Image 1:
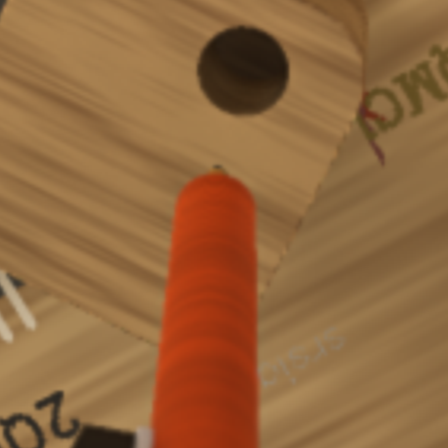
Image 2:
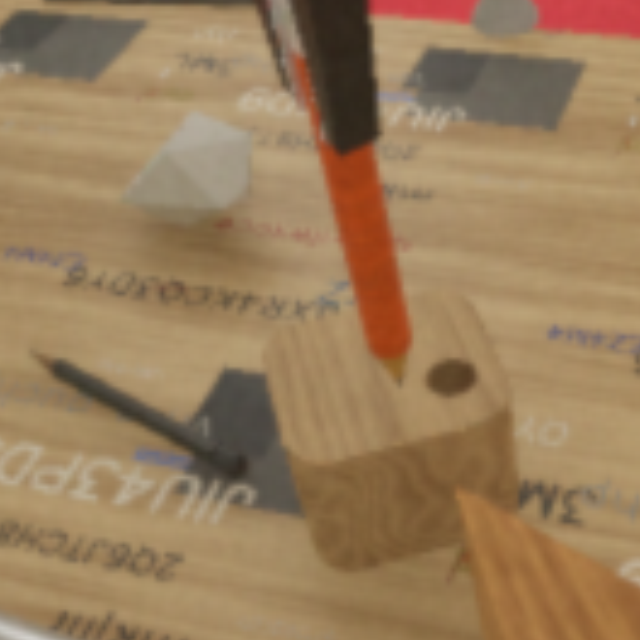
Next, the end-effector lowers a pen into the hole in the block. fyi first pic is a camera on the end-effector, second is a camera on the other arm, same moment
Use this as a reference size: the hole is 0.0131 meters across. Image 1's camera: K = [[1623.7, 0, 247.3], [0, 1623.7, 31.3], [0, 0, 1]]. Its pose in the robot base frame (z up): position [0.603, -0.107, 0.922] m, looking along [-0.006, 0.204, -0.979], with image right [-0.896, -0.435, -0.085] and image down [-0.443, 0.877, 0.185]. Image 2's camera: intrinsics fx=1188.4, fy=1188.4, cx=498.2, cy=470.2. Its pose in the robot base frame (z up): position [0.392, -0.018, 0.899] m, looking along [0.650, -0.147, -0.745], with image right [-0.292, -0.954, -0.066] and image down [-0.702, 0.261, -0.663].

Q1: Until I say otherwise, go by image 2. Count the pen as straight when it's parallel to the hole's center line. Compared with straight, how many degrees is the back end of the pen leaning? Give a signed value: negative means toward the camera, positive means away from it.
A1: -7°
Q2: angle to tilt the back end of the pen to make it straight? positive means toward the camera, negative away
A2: -7°
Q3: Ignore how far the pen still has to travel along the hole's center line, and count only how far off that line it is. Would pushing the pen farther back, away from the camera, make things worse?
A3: No
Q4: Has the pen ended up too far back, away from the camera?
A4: No
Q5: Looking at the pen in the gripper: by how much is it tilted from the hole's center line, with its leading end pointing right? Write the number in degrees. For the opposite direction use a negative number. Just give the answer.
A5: 1
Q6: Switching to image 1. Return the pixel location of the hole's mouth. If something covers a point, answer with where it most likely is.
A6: (243, 71)
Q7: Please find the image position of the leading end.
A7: (217, 168)
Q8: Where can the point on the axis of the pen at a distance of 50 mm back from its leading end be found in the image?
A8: (209, 328)
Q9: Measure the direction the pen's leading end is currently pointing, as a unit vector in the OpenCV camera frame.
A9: [0.00, -0.27, 0.96]
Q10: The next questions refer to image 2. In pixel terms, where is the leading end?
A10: (399, 385)
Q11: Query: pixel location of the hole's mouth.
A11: (451, 377)
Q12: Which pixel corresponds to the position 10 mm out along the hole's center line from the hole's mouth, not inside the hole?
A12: (447, 347)
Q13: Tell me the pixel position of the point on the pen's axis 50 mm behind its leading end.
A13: (365, 231)
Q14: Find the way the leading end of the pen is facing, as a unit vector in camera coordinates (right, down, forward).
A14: [0.07, 0.57, 0.82]
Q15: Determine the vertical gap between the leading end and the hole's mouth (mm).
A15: 4 mm
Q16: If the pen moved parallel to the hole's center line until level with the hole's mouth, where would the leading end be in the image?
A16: (402, 398)
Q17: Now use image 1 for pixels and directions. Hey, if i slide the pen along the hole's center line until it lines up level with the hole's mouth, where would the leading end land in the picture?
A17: (221, 159)
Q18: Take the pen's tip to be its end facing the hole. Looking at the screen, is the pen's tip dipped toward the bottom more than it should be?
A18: No
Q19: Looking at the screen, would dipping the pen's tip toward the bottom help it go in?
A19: Yes
